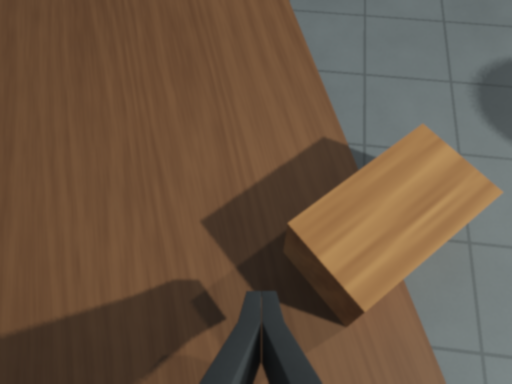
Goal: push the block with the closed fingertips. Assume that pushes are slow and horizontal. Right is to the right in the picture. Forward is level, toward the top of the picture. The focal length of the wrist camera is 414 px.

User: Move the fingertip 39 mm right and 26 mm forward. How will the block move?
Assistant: It slides along with almost no turn.

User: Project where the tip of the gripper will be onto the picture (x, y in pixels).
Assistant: [363, 239]

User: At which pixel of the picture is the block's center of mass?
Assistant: [385, 224]
